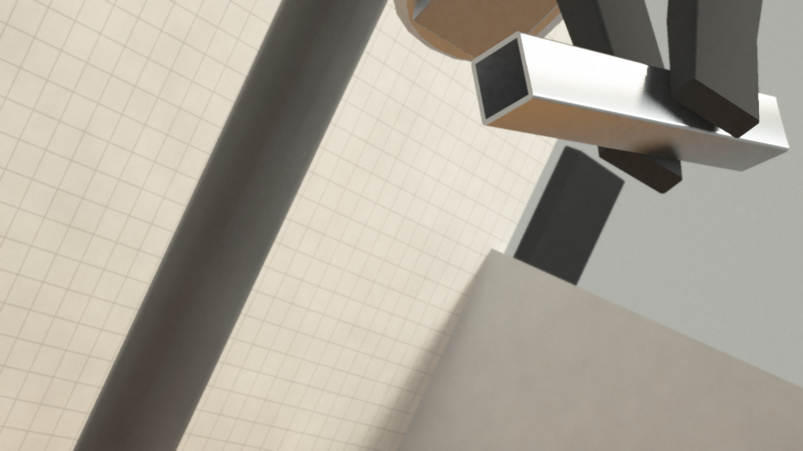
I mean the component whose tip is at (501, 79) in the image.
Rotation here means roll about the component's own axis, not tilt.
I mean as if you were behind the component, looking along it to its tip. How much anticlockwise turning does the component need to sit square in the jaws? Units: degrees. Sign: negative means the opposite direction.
-11.1
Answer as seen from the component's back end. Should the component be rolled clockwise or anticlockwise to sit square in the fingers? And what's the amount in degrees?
clockwise, 11.1°
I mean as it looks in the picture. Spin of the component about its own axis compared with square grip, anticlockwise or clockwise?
clockwise
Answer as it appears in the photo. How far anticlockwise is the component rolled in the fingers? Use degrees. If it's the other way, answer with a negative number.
-11.1
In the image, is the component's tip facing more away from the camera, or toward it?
toward
